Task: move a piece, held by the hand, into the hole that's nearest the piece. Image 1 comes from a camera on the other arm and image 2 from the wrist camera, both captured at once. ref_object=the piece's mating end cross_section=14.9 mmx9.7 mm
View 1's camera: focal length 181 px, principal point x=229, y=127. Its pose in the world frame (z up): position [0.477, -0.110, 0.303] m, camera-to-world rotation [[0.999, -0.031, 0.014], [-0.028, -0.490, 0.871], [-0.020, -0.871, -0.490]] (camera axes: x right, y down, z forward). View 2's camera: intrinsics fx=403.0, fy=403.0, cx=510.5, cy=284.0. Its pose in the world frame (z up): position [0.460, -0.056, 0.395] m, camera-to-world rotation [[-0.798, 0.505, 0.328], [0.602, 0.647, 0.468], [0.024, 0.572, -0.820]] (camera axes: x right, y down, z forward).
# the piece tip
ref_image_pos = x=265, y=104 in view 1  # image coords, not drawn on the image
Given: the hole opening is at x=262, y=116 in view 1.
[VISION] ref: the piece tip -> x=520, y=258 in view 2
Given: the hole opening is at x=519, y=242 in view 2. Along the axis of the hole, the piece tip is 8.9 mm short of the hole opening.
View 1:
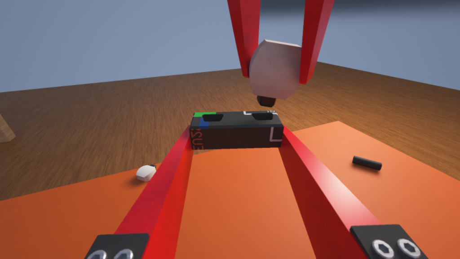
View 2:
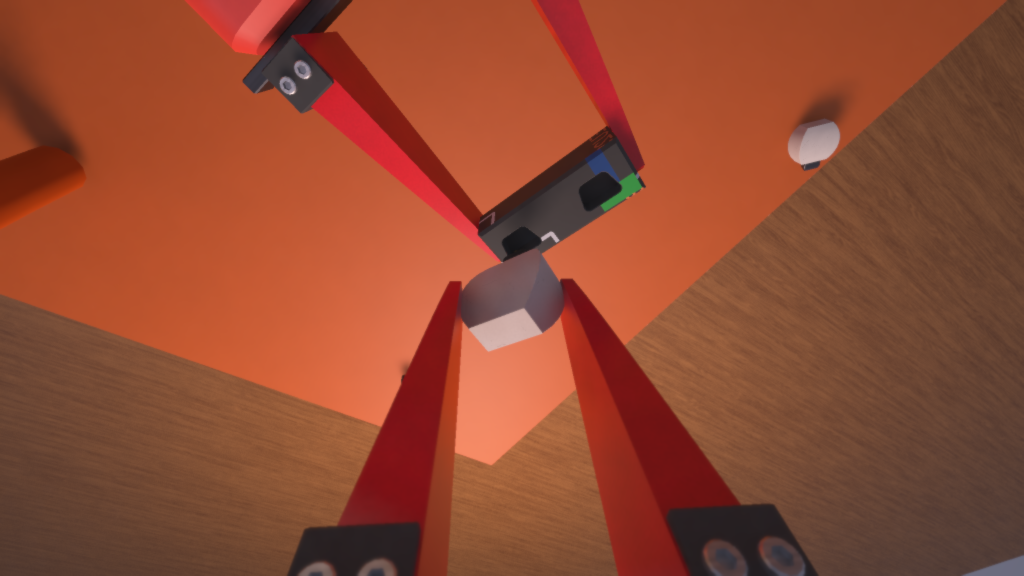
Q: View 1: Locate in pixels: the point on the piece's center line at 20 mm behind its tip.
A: x=272, y=79
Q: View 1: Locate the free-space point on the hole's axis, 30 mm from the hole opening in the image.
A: x=266, y=78
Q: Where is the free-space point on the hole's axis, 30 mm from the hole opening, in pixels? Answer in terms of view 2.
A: x=520, y=279
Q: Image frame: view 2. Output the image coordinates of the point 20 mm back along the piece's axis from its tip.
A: x=513, y=288
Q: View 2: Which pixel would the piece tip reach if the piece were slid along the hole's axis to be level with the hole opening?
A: x=519, y=249
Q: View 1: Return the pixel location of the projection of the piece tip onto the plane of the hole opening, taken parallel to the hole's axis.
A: x=264, y=114
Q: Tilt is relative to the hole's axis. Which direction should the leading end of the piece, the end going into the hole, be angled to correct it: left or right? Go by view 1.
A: right
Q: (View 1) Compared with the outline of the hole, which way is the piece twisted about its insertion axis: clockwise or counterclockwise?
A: It's twisted clockwise.
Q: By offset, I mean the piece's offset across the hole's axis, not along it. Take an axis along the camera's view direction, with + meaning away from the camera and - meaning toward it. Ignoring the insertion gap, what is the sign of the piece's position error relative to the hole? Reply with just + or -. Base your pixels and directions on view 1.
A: +
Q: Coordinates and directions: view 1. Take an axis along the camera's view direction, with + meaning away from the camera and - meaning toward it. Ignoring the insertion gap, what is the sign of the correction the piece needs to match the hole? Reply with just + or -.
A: -
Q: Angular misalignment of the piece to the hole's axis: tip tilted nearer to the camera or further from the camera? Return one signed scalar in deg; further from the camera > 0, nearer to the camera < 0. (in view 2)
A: -4.8
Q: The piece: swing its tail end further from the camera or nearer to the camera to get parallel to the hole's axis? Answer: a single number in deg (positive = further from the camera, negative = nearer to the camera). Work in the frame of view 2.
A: -4.8
